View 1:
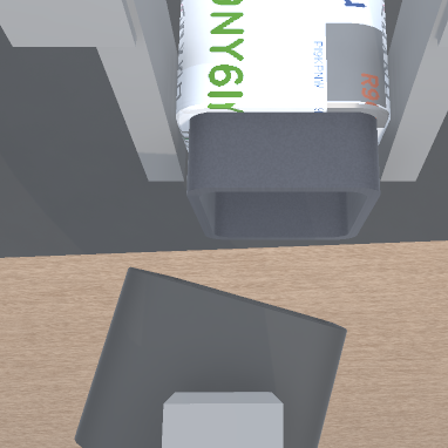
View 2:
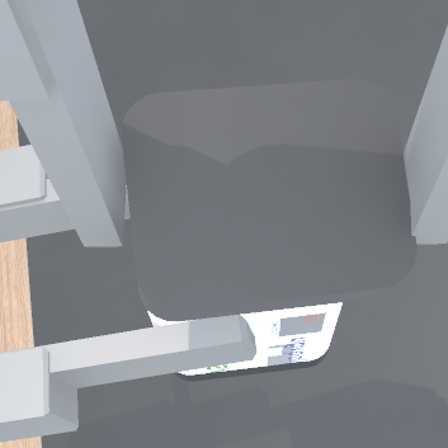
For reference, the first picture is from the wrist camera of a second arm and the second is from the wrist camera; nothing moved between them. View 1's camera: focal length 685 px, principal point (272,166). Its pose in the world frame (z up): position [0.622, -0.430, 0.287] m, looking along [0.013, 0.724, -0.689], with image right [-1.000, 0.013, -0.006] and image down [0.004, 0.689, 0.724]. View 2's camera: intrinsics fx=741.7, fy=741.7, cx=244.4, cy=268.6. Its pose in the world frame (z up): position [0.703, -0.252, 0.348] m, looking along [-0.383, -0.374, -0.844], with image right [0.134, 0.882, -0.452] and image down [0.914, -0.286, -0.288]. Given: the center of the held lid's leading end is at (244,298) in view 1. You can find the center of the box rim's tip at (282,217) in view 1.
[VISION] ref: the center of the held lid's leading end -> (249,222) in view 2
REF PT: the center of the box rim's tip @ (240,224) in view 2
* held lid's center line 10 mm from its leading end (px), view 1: (230,347)
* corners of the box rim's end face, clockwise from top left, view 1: (182,187), (385,187), (354,239), (207,239)
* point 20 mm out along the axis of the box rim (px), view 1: (282,315)
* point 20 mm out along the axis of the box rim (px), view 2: (238,185)
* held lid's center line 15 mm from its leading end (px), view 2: (259,207)
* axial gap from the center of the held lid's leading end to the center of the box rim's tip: 16.5 mm
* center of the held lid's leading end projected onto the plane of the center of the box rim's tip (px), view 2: (250,252)
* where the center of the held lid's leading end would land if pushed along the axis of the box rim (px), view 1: (245,219)
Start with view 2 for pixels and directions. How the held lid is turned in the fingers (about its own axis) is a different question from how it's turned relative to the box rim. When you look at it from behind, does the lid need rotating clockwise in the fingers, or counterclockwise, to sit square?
clockwise
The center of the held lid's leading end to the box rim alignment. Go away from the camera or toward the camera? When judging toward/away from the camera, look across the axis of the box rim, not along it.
away
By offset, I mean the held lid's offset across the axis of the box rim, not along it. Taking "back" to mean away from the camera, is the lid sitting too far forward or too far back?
too far forward
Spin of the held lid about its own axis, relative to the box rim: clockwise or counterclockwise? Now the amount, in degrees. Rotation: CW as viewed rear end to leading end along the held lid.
1 degree counterclockwise
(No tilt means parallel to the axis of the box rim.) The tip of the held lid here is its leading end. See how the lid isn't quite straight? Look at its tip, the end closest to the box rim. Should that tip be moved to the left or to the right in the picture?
Right
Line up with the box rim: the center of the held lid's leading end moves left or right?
left
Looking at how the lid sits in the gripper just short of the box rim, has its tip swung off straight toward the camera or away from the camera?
Its tip has swung 15° away from the camera.
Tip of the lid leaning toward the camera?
No
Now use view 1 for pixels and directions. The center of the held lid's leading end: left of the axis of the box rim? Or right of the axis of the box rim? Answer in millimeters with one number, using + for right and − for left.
-7.7
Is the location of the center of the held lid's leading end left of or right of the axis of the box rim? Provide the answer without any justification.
left
